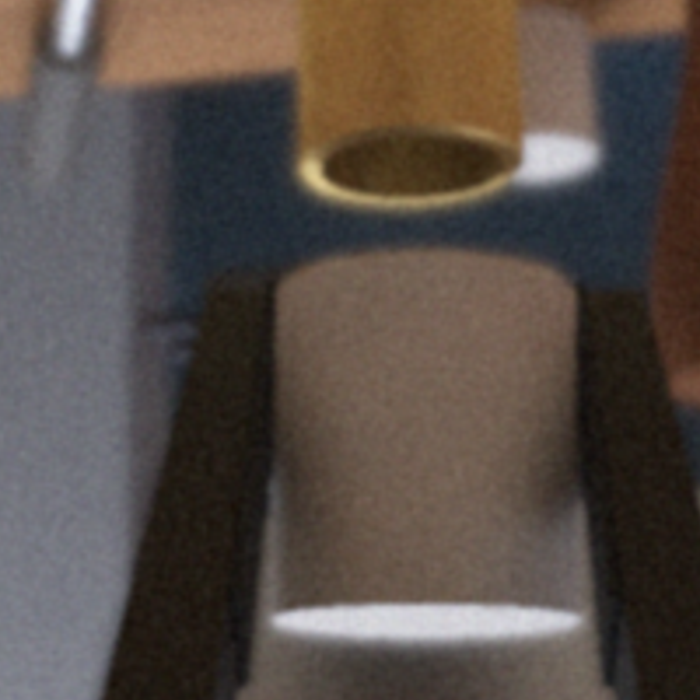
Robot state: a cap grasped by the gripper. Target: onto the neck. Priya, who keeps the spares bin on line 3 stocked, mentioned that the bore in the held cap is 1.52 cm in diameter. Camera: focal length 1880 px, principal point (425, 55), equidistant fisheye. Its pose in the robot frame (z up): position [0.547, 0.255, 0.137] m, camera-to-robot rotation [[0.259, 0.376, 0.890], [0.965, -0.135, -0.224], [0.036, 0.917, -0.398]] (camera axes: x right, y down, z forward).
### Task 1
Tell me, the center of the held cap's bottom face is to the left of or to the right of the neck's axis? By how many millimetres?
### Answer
0.5 mm right
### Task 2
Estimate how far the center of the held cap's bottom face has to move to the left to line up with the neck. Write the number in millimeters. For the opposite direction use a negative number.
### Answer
0.5
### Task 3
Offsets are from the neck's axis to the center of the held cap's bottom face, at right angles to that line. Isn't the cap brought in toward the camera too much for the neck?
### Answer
No
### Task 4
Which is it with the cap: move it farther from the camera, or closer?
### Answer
Move it closer to the camera, 1.1 mm.
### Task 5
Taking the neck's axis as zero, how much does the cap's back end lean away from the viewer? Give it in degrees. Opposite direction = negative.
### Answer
0
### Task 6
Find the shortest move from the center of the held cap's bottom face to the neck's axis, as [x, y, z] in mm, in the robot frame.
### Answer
[-1.2, -0.2, 0.0]
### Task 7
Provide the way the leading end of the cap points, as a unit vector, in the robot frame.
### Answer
[0.01, 0.03, -1.00]
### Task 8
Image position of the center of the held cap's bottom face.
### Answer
(425, 293)
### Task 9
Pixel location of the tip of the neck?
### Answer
(412, 169)
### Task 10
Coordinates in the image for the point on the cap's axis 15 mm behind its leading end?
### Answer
(425, 537)
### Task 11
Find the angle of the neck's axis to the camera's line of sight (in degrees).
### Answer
70
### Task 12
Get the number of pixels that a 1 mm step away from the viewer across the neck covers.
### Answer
5.6
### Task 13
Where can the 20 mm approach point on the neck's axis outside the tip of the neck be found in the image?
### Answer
(424, 490)
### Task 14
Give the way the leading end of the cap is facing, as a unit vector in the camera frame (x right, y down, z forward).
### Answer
[0.00, -0.92, 0.40]
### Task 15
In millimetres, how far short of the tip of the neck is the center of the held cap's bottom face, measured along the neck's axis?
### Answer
7.6 mm
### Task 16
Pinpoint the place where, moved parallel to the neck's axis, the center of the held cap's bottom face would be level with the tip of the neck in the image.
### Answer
(421, 175)
